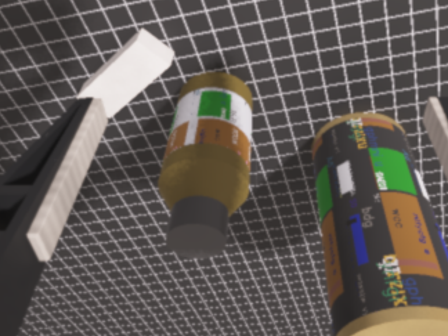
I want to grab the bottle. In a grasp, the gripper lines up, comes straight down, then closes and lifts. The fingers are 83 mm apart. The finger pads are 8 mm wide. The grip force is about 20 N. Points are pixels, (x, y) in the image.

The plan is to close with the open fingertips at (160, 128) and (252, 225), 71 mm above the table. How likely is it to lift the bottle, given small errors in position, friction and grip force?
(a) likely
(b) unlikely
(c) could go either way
b
